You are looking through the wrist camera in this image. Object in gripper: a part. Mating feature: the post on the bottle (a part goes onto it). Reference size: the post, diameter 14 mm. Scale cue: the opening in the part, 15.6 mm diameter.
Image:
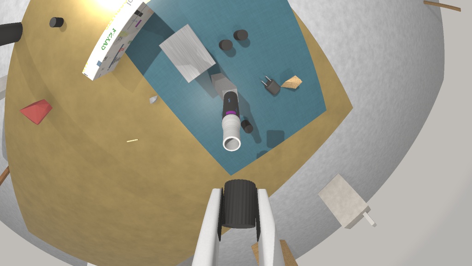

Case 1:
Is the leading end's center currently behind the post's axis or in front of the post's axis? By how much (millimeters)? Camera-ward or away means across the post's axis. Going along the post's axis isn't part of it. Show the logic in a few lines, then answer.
Leading end at (240, 185), post at (231, 144)
Gap along the axis ≈ 35.3 mm
Pushed straight on, it lands at (237, 151)
Its miss has a component of 7.8 px away from the viewer
Scale that way ≈ 1.02 px/mm
Offset = 7.8 / 1.02 = 7.6 mm
So: Behind, 7.6 mm
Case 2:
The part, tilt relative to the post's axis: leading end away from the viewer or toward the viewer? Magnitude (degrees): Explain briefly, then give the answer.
Leading end at (240, 185)
20 mm back along its center line: (238, 215)
If it were straight, that would be at (242, 211)
The difference has a component of 5.6 px away from the viewer
At about 0.87 px/mm, that's 5.6 / 0.87 = 6.4 mm
Its rear end leans asin(6.4 / 20) = 19° that way, so its leading end points toward the viewer
So: Toward, 19°
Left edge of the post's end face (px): (222, 144)
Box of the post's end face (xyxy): [222, 136, 240, 151]
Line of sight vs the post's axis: 36°
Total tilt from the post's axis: 20°
